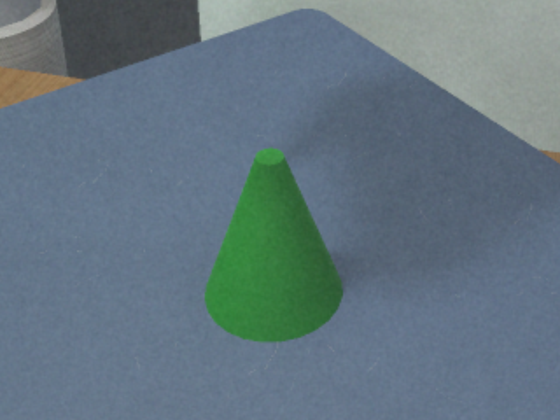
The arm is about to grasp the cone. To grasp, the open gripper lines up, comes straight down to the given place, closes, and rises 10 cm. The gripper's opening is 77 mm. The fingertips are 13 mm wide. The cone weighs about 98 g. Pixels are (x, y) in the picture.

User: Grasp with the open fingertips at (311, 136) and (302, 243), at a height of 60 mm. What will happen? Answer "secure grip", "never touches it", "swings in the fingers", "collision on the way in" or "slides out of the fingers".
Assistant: slides out of the fingers
